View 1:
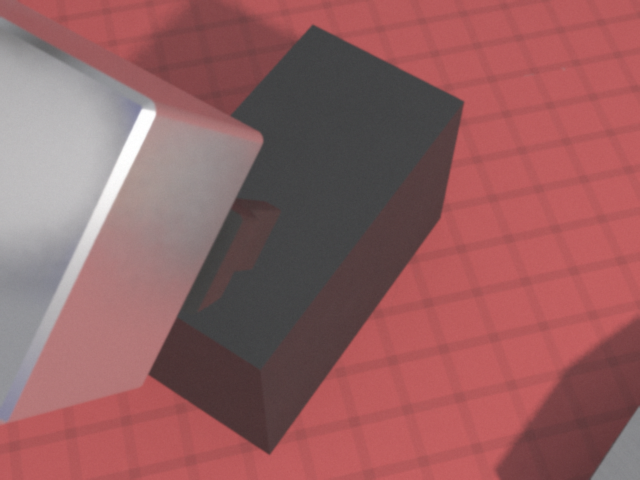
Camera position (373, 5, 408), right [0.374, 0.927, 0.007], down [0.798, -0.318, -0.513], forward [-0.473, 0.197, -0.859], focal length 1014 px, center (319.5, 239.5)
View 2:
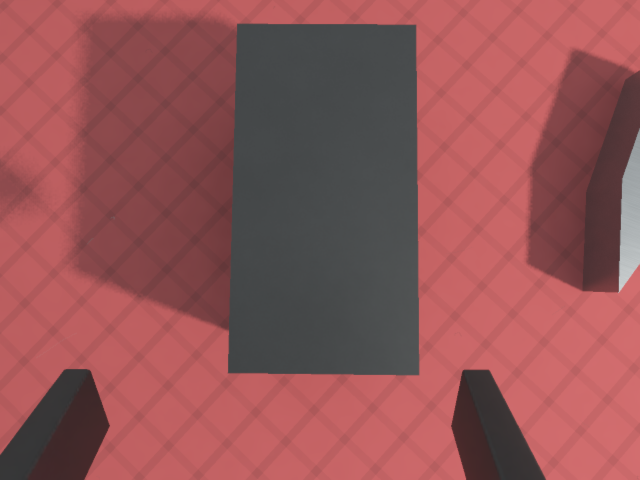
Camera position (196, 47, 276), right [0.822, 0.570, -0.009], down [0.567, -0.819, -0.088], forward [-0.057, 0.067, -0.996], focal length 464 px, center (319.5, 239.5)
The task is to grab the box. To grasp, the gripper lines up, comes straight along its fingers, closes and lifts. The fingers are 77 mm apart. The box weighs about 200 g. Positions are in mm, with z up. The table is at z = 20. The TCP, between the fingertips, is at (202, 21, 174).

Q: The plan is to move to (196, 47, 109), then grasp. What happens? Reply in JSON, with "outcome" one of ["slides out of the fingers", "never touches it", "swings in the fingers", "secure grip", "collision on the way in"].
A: {"outcome": "slides out of the fingers"}

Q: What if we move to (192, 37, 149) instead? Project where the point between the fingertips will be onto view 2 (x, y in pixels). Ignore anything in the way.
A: (289, 304)
